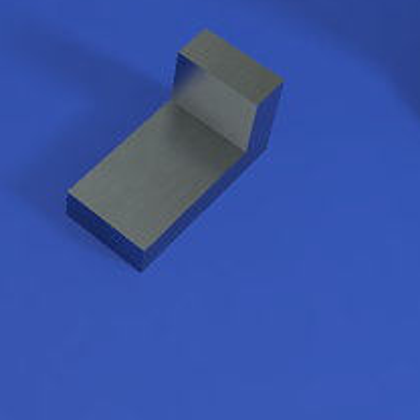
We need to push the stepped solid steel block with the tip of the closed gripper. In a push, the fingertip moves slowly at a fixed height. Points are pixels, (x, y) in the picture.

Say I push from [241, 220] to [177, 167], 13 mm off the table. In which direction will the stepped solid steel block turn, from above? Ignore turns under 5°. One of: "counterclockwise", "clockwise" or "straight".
clockwise
